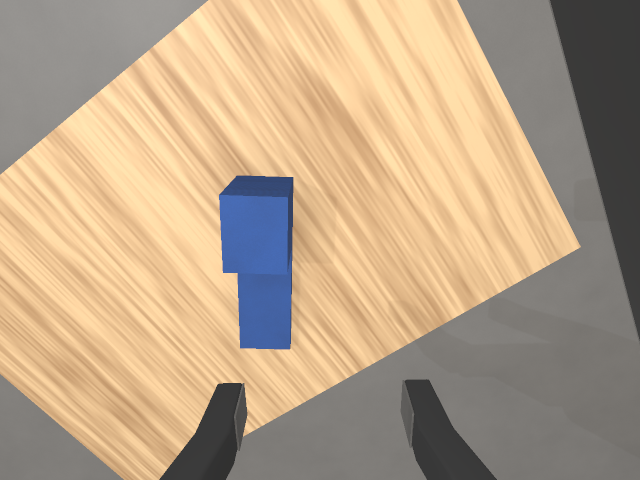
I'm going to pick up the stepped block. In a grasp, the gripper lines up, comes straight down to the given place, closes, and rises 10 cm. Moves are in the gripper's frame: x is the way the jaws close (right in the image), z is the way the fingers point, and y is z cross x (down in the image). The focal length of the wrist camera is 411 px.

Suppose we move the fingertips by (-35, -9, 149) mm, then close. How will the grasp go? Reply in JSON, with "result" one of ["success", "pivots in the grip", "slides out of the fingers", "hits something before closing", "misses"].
{"result": "success"}

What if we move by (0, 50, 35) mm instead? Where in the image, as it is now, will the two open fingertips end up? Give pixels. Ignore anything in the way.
(265, 429) and (383, 427)

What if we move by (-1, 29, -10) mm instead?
(245, 479) and (400, 476)
